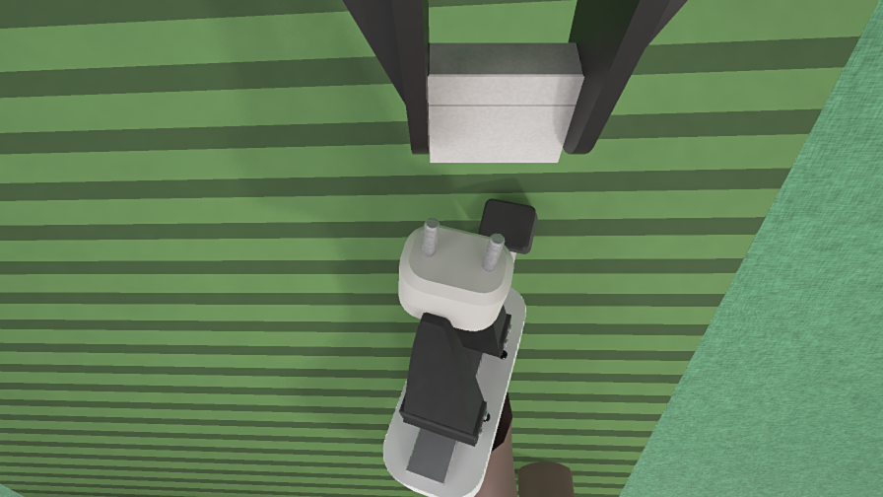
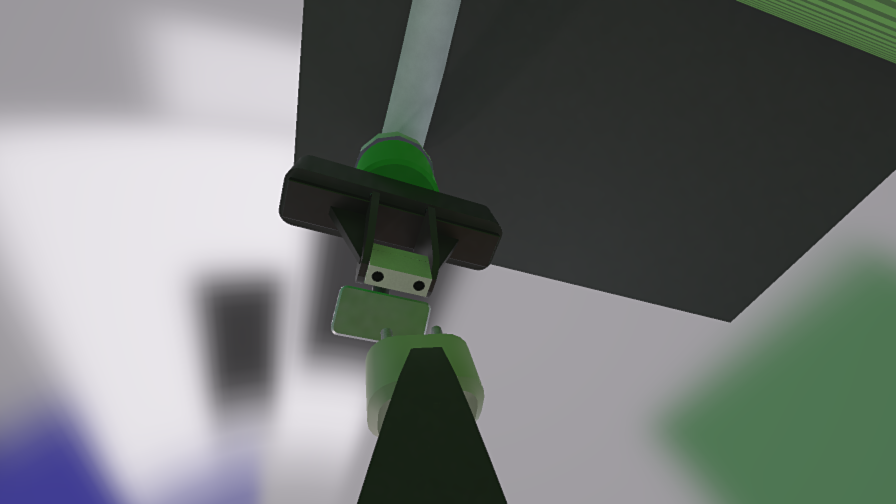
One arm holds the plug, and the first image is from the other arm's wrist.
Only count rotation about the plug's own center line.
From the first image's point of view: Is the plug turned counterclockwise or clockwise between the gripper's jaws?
counterclockwise
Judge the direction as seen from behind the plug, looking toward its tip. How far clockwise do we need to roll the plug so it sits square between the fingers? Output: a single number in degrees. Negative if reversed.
-6
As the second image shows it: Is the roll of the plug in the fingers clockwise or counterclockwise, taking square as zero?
clockwise
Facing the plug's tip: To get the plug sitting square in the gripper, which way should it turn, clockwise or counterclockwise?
clockwise
